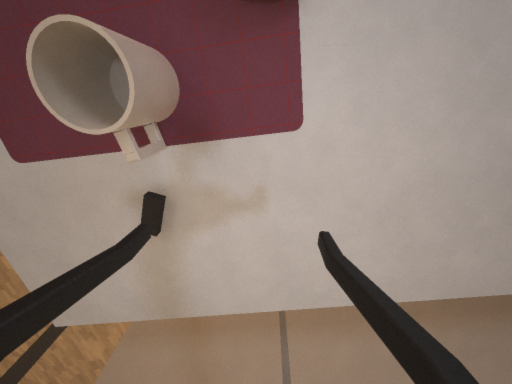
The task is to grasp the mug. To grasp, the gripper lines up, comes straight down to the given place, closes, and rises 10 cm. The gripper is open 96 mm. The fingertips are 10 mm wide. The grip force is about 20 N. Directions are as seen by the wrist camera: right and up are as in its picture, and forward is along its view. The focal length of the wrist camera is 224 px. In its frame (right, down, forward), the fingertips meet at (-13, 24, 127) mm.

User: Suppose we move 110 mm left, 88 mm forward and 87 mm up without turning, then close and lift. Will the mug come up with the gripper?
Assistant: Yes.
